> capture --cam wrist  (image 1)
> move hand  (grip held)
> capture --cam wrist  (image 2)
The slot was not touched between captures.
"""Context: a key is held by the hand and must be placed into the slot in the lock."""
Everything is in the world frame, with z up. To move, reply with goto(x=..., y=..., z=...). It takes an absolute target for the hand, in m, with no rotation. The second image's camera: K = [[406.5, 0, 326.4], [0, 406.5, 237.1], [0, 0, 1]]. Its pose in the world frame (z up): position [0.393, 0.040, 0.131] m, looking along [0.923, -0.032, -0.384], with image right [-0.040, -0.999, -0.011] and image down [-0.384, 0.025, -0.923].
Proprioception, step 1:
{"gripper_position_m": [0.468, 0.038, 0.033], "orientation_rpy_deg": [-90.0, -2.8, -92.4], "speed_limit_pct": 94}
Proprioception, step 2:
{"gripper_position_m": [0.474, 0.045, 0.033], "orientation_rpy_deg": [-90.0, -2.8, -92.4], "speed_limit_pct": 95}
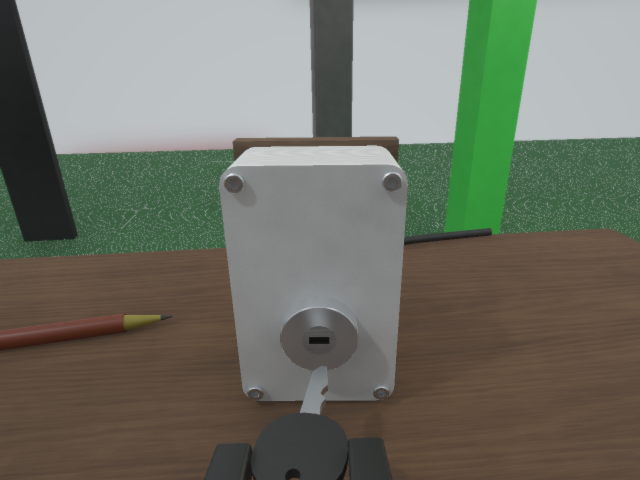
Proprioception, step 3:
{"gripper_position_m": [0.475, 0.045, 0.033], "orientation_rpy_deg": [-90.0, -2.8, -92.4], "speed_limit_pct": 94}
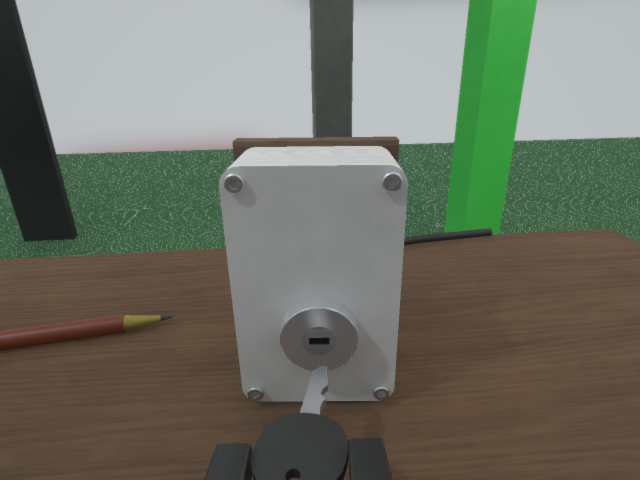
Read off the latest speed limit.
94%
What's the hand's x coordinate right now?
0.475
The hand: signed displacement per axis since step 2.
[0.001, 0.000, 0.000]
